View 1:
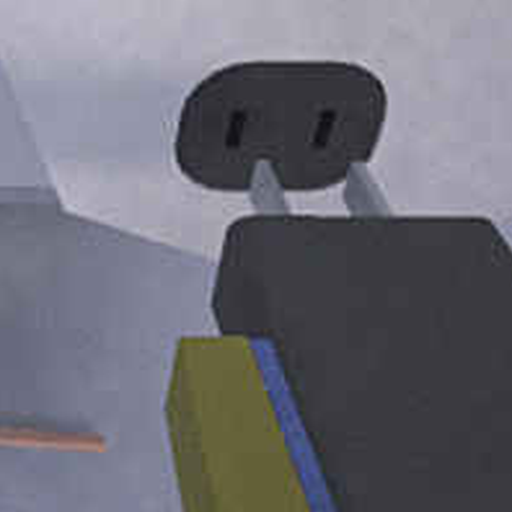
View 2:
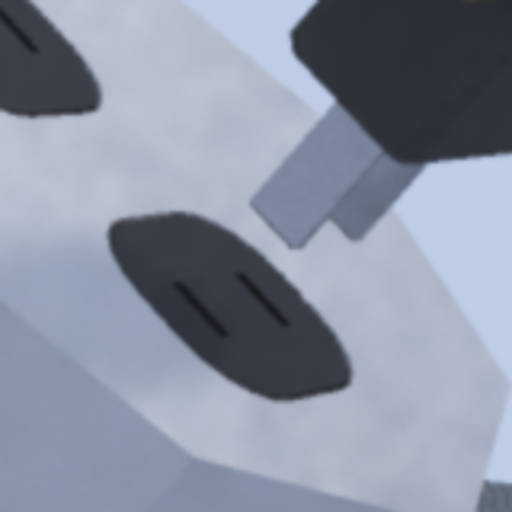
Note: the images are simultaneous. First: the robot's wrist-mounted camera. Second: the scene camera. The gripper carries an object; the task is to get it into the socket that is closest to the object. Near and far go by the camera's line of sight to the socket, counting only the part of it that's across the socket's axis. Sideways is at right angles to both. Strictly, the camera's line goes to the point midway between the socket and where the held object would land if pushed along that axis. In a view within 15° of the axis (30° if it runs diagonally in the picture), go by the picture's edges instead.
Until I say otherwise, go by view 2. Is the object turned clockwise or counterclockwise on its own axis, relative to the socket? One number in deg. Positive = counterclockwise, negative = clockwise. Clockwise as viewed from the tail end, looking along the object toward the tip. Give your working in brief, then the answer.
Across its tip, its midline runs from [280, 199] to [326, 248]
Matched to the socket, that would run from [280, 199] to [326, 248]
So it's rolled about 0°
Final answer: 0
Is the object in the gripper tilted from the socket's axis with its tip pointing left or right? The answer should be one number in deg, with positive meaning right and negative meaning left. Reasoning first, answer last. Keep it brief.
Tip at [303, 223]
20 mm back along its center line: [440, 67]
If it were straight, that would be at [441, 67]
The difference has a component of 0.3 px left
At about 11.09 px/mm, that's 0.3 / 11.09 = 0.0 mm
Its tail end leans asin(0.0 / 20) = 0° that way
Final answer: 0
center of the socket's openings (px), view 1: [279, 129]
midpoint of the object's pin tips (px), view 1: [304, 177]
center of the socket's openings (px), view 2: [232, 304]
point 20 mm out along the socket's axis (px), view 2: [368, 150]
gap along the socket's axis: 10.5 mm
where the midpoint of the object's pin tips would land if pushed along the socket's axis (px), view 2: [232, 304]
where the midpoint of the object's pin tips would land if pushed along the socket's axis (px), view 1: [279, 129]
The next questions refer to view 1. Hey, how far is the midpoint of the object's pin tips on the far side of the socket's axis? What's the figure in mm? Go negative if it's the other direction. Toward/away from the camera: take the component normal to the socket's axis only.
0.0
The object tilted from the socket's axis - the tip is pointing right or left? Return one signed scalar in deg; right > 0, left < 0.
0
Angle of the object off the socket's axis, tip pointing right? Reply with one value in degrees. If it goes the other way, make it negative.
0
